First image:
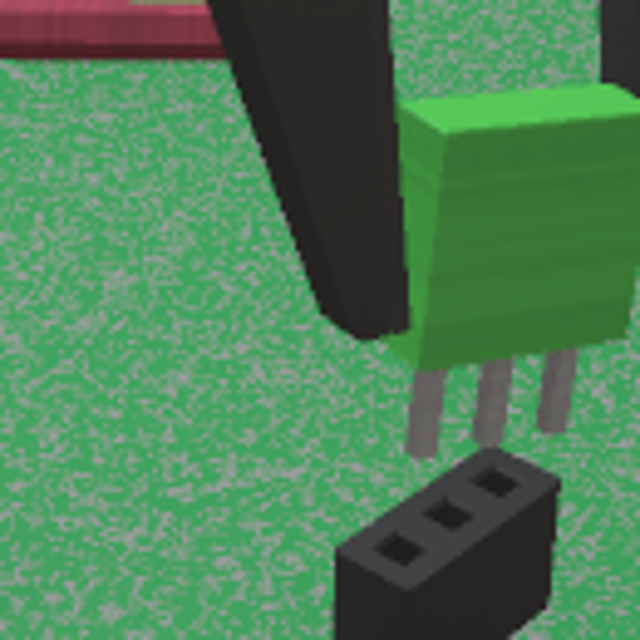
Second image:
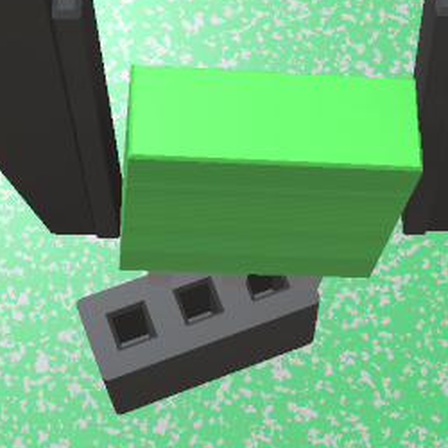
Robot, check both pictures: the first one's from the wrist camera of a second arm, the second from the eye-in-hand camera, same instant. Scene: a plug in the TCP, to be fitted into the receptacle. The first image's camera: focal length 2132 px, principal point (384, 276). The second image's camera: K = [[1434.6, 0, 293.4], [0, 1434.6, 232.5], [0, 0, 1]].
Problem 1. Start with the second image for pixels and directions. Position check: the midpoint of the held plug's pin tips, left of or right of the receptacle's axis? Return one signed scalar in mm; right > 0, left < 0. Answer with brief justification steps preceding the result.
Tip at (233, 277), receptacle at (198, 301)
Gap along the axis ≈ 7.7 mm
Pushed straight in, it lands at (233, 298)
Its miss has a component of 35.4 px right
Scale that way ≈ 8.85 px/mm
Offset = 35.4 / 8.85 = 4.0 mm
=> 4.0
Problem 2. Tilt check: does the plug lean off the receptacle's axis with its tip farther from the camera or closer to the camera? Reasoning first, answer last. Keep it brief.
Tip at (233, 277)
30 mm back along its center line: (267, 151)
If it were straight, that would be at (229, 171)
The difference has a component of 17.9 px farther from the camera
At about 10.37 px/mm, that's 17.9 / 10.37 = 1.7 mm
Its top leans asin(1.7 / 30) = 3° that way, so its tip points closer to the camera
=> Closer
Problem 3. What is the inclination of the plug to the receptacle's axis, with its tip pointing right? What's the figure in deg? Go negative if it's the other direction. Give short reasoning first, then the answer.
Tip at (233, 277)
30 mm back along its center line: (267, 151)
If it were straight, that would be at (229, 171)
The difference has a component of 40.0 px right
At about 11.24 px/mm, that's 40.0 / 11.24 = 3.6 mm
Its top leans asin(3.6 / 30) = 7° that way, so its tip points left
=> -7
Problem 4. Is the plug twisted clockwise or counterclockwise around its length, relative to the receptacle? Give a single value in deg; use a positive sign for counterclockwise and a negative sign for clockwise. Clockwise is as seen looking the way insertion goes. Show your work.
Across its tip, its midline runs from (147, 274) to (316, 280)
Matched to the receptacle, that would run from (152, 303) to (310, 252)
So it's rolled about 21° clockwise
=> -21
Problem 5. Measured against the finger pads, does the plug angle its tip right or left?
Left
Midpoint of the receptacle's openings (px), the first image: (451, 513)
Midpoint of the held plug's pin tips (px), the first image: (486, 441)
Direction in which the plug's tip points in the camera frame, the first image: [-0.10, 0.91, 0.39]
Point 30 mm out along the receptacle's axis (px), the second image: (187, 205)
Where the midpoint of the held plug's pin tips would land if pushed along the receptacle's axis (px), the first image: (482, 501)
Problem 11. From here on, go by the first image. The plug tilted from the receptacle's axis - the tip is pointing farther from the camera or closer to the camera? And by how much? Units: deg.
7° closer
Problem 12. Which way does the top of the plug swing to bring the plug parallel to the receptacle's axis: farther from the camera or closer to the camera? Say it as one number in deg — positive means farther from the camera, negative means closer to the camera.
-7
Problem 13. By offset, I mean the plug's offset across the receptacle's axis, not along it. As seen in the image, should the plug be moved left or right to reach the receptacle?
Left
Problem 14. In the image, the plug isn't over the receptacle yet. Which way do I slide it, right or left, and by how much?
Left, 3.2 mm
